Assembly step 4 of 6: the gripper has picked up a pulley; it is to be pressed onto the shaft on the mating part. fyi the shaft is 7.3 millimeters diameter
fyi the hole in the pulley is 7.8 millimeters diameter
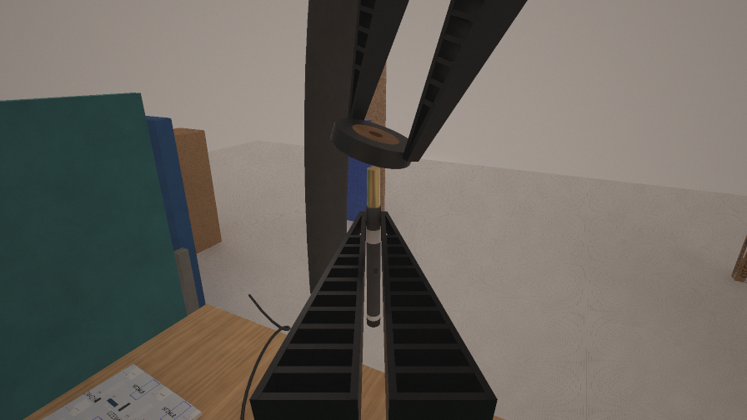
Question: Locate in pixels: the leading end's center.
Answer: (370, 150)
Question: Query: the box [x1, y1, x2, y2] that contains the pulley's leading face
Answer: [329, 134, 409, 169]
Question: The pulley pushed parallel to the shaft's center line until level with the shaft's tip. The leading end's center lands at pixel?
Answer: (370, 168)
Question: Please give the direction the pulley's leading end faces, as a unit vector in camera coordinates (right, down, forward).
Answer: [-0.30, 0.85, 0.43]
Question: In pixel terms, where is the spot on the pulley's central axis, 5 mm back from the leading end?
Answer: (373, 142)
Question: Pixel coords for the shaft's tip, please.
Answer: (373, 168)
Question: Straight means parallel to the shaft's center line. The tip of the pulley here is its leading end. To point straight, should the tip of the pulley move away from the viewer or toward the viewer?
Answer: toward
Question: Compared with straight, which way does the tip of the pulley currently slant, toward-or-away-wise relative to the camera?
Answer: Away from the camera
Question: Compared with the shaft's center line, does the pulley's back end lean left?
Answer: No
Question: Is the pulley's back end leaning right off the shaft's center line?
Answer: Yes
